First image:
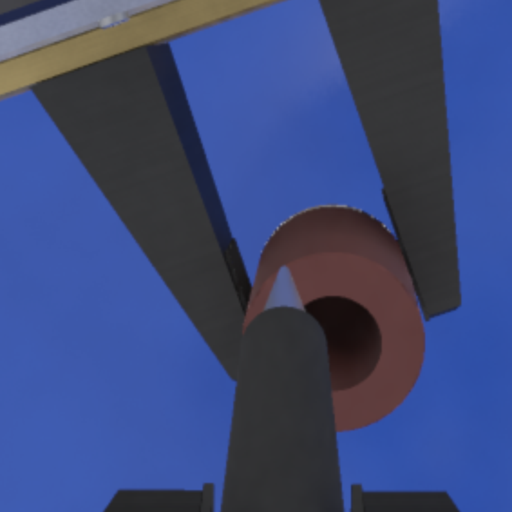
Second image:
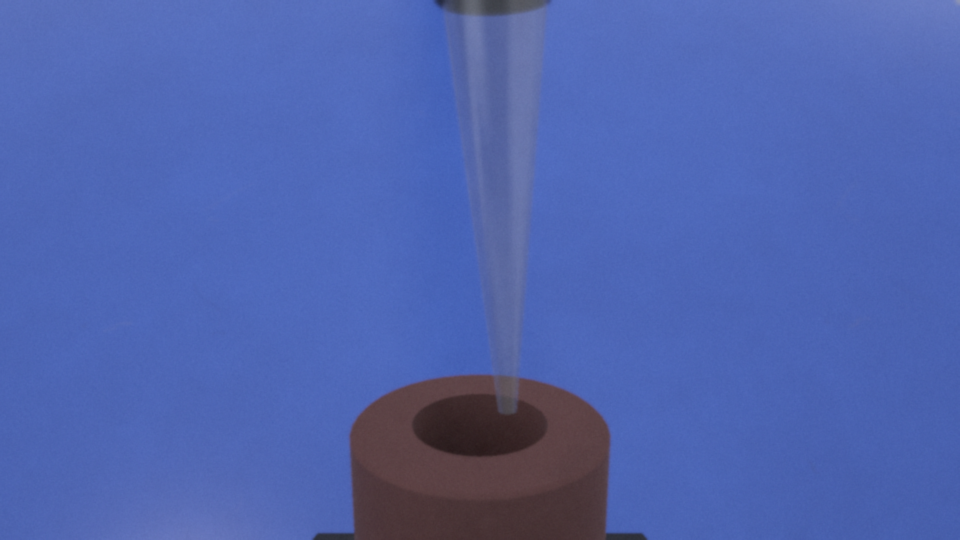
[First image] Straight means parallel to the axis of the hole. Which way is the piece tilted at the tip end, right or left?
Left
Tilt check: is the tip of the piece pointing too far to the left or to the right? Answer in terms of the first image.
left
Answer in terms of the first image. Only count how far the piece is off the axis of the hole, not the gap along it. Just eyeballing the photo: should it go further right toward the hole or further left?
It should go further right.
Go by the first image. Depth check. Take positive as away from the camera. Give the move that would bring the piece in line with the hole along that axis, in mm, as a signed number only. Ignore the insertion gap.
+13.4
